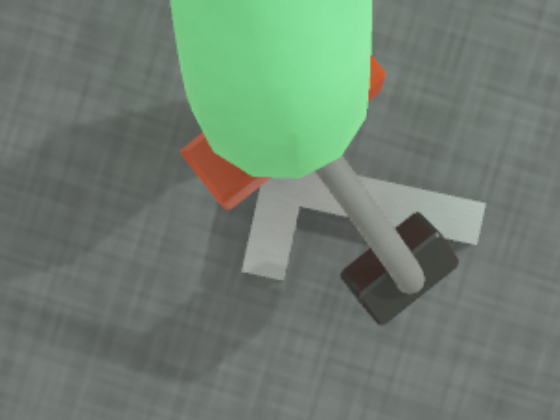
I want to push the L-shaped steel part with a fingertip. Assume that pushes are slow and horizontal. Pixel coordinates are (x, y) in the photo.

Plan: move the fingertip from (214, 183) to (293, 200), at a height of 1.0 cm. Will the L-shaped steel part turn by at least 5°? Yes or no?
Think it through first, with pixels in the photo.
In the photo, it goes mostly right.
The center of mass is at (345, 211).
The push's line passes through the center of mass.
Pushing right, through the center of mass, slides it with almost no turn.
Answer: No
